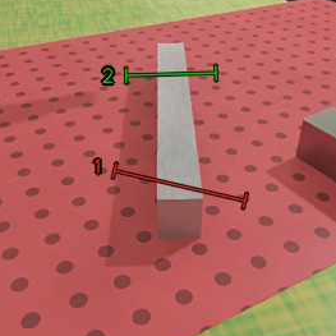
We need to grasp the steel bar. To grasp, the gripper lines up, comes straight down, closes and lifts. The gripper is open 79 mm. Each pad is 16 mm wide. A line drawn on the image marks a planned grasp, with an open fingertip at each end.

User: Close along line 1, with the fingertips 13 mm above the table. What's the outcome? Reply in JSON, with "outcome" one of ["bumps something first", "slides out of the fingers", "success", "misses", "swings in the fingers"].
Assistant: {"outcome": "swings in the fingers"}
